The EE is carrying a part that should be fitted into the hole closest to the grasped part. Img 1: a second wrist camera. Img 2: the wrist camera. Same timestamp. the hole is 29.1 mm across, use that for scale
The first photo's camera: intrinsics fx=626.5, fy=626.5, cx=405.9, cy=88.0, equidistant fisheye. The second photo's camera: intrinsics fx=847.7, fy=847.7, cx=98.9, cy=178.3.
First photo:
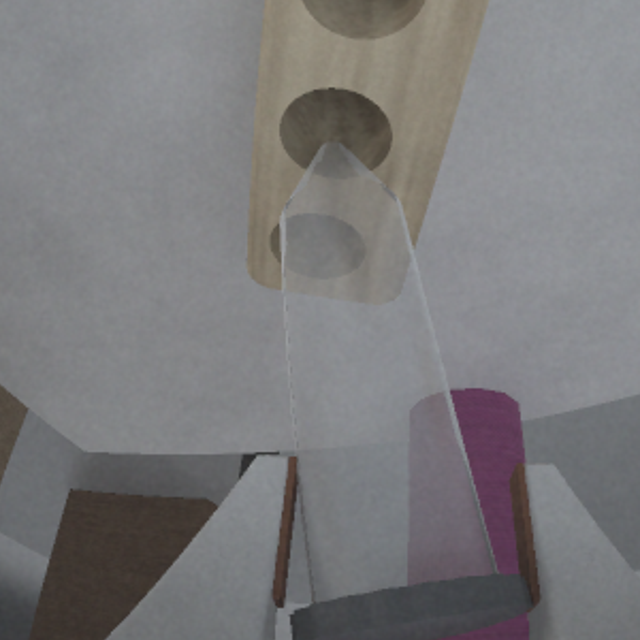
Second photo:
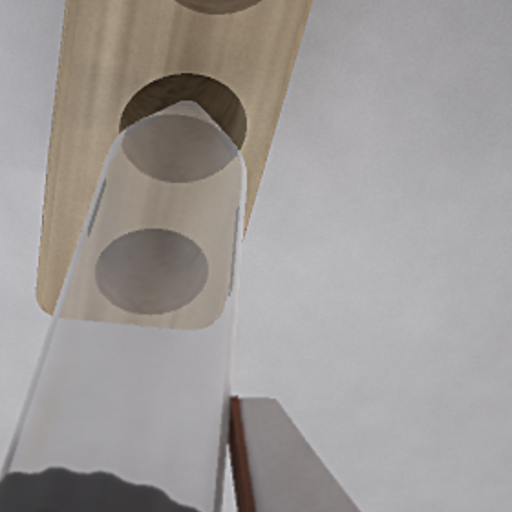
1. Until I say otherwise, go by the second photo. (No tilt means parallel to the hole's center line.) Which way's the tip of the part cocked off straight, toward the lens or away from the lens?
Away

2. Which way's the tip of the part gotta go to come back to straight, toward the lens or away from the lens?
Toward

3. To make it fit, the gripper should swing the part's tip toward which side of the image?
Left

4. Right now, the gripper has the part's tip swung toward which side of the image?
Right

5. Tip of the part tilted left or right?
Right

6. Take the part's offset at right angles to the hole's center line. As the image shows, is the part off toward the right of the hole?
Yes

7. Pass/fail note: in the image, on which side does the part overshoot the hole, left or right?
Right

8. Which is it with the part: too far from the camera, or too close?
Too close to the camera, 4 mm.

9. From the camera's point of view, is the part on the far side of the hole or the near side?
The near side
